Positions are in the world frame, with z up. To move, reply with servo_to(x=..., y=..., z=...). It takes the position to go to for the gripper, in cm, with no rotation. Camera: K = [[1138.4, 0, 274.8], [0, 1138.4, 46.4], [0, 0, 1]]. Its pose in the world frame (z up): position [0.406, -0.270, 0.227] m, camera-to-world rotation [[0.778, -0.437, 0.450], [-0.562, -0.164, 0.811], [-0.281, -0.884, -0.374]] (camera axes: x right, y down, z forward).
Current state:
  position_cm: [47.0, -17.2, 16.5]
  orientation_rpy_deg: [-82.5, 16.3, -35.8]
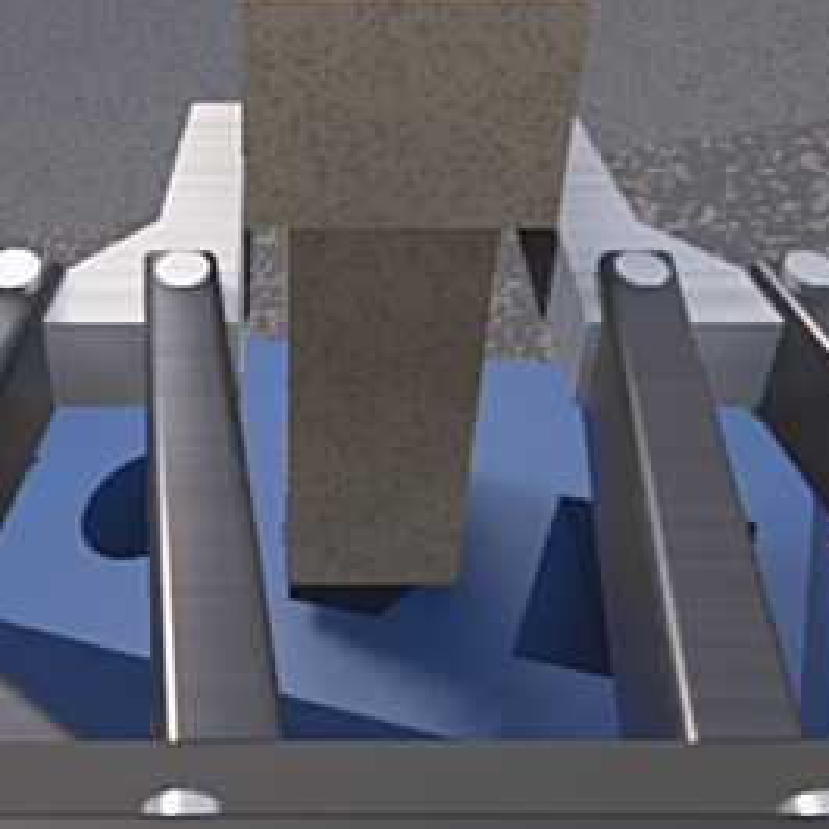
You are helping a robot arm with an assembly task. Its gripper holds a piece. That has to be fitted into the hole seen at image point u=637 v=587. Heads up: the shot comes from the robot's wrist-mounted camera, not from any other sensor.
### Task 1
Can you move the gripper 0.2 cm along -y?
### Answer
servo_to(x=47.0, y=-17.4, z=16.5)

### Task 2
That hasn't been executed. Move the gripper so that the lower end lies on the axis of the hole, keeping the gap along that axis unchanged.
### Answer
servo_to(x=48.6, y=-20.4, z=16.5)

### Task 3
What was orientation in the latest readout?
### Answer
[-82.5, 16.3, -35.8]
